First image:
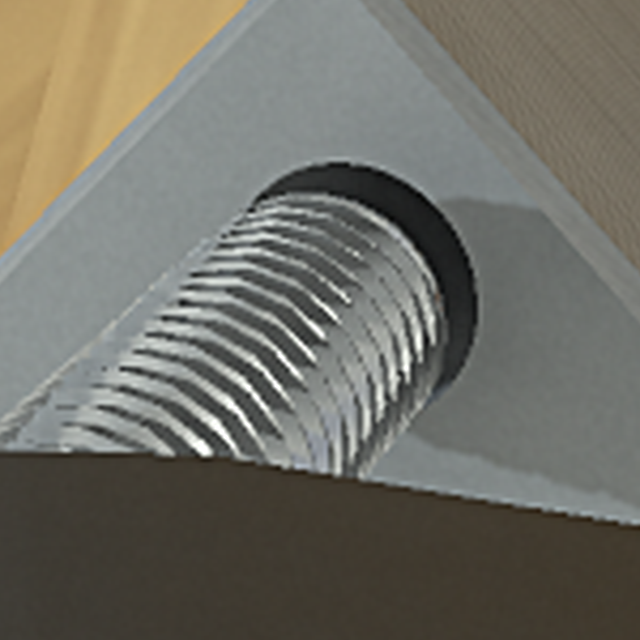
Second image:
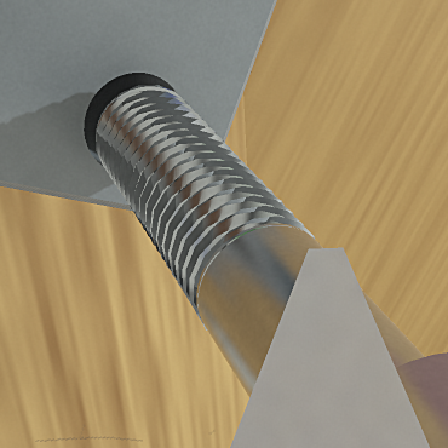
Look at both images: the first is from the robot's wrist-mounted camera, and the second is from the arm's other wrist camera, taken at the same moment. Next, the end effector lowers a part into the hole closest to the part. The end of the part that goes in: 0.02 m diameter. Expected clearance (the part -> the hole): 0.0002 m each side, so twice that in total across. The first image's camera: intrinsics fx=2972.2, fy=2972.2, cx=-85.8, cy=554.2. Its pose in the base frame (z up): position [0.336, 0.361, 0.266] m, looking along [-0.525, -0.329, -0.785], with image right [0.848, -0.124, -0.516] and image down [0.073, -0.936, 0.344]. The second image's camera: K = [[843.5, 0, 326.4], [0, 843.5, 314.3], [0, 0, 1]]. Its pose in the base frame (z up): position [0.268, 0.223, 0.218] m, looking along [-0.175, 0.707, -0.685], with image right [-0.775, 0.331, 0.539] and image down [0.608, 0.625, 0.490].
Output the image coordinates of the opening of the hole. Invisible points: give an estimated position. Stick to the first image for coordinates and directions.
(348, 295)
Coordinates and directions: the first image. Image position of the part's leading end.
(319, 317)
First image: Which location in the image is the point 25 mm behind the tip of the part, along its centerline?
(203, 439)
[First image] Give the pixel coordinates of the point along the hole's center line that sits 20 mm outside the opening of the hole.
(233, 375)
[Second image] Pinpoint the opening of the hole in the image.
(135, 125)
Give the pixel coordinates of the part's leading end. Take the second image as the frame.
(146, 134)
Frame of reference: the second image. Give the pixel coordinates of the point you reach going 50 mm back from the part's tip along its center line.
(244, 262)
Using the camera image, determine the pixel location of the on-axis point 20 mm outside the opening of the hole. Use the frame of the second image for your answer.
(179, 163)
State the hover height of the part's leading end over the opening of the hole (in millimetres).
5.6 mm
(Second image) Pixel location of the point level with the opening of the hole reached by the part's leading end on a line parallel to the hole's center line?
(135, 124)
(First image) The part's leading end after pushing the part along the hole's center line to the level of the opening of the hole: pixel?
(349, 296)
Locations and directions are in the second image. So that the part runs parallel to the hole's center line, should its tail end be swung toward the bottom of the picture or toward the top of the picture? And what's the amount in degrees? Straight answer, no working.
0 degrees
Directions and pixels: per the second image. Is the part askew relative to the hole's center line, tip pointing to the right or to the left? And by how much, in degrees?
Right, 7 degrees
